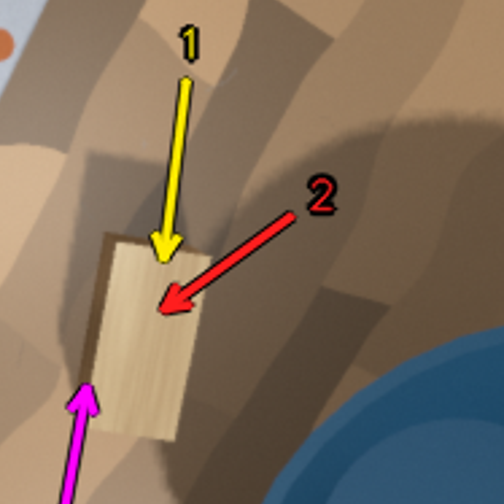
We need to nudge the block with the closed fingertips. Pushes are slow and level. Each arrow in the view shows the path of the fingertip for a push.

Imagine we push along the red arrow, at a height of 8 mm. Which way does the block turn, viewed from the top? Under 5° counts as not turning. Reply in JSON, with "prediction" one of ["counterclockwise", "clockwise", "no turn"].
{"prediction": "counterclockwise"}
